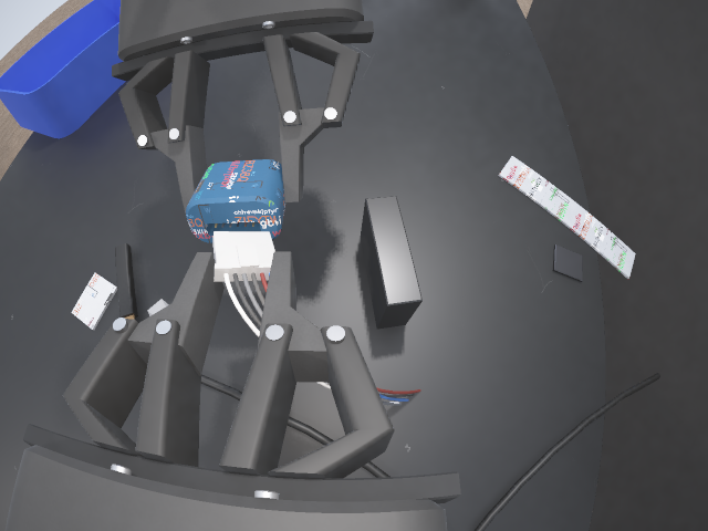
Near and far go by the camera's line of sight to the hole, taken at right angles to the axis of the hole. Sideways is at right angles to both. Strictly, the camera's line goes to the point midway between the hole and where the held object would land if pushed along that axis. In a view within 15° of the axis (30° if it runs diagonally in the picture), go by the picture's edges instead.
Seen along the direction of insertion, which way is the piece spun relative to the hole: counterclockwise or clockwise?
It's spun clockwise.
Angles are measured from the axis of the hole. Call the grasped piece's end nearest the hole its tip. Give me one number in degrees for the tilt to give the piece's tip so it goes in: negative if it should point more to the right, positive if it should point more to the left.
-16°
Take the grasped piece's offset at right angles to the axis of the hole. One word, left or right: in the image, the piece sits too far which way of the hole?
right
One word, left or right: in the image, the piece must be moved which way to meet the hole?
left
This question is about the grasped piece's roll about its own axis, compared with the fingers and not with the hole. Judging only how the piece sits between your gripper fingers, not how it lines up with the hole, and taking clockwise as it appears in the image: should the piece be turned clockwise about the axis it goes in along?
No
